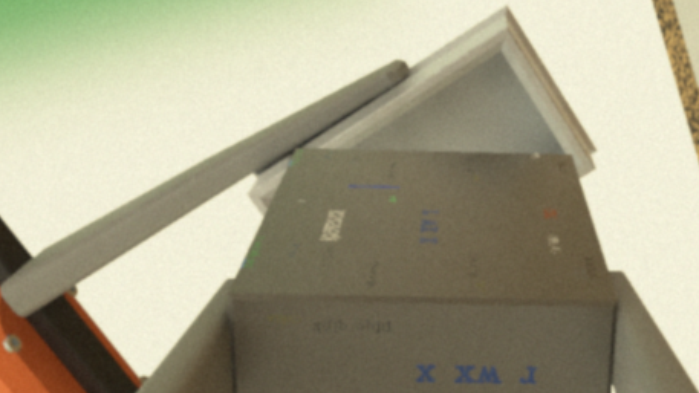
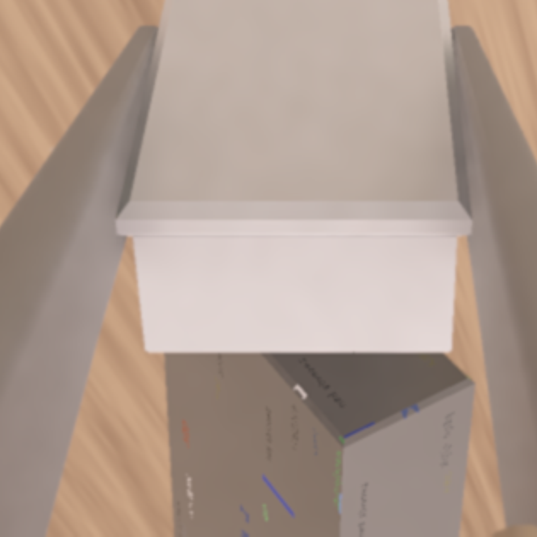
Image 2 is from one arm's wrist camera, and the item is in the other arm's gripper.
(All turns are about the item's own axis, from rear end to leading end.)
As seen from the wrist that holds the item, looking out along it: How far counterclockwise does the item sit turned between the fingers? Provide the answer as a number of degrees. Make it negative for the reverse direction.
-2

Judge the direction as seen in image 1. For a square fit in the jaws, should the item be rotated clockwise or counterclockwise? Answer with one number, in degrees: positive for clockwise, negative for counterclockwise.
-2

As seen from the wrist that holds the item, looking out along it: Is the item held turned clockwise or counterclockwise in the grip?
Clockwise

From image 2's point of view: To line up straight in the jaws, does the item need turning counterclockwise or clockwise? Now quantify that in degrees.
Clockwise, 2°
